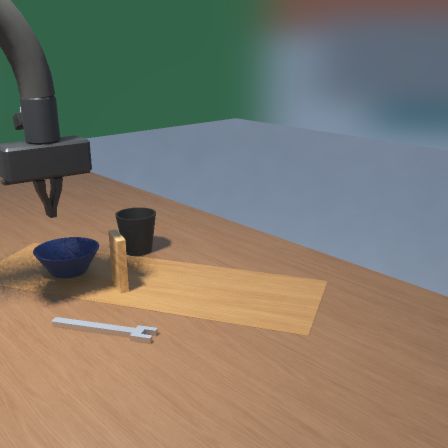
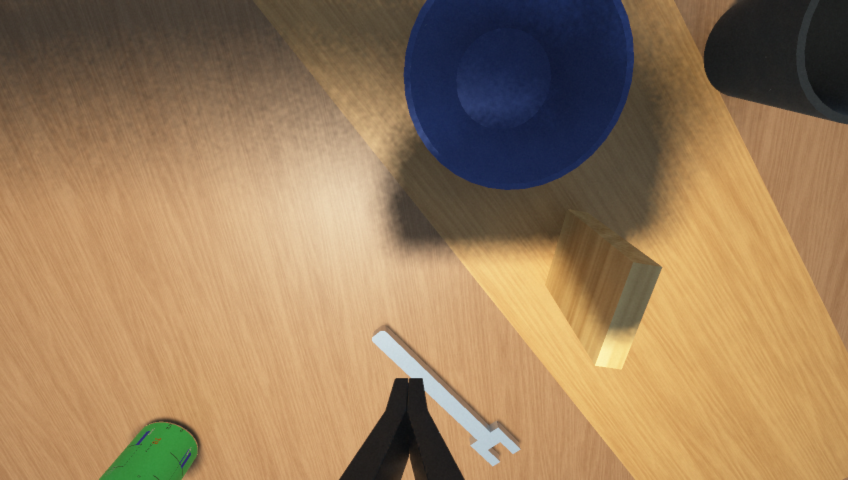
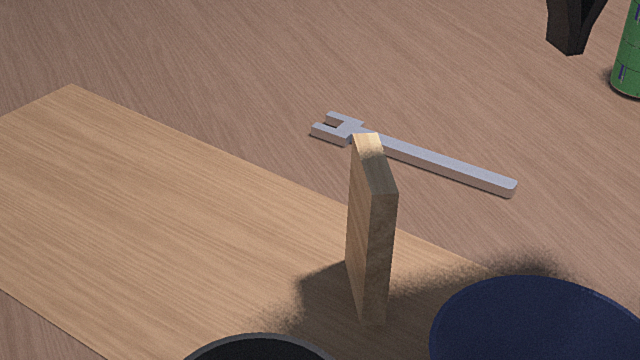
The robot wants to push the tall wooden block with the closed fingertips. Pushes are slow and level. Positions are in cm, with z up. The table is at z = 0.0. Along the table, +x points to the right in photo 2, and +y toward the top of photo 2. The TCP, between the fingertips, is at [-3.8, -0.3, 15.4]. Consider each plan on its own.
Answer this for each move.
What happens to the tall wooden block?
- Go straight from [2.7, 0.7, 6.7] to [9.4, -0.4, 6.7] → It starts to tip over.
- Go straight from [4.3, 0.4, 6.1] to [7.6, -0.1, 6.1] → It starts to tip over.
